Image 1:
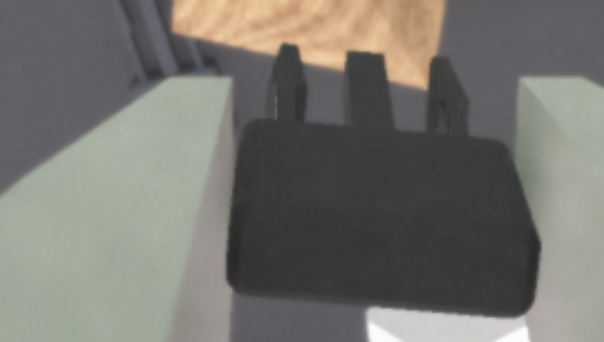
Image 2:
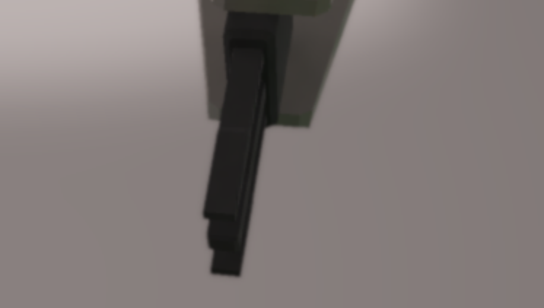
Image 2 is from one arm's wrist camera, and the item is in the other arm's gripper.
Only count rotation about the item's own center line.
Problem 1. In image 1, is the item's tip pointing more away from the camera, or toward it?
Away
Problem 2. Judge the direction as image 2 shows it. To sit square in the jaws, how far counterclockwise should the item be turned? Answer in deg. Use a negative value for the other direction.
-5
